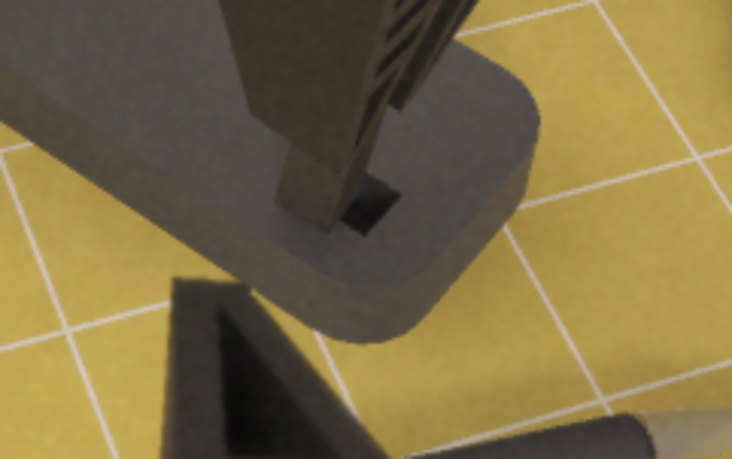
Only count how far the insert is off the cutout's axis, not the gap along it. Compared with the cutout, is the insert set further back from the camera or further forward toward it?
Further forward

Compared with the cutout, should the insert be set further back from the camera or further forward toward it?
Further back

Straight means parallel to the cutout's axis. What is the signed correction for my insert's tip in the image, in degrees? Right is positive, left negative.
6°

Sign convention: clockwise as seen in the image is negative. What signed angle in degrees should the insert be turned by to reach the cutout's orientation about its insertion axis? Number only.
-6

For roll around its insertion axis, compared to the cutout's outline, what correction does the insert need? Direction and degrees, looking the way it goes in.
Clockwise 6°

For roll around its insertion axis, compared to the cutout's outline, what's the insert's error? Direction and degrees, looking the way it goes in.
Counterclockwise 6°

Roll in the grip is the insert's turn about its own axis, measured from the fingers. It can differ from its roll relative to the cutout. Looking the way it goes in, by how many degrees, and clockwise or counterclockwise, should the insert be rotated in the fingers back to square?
It should be rotated 6° clockwise back to square.

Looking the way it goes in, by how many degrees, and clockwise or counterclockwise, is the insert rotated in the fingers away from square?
It's rotated 6° counterclockwise away from square.

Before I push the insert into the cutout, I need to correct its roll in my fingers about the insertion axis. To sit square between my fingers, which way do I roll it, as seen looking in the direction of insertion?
Clockwise

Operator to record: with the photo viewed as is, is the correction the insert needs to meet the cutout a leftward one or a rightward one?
Rightward
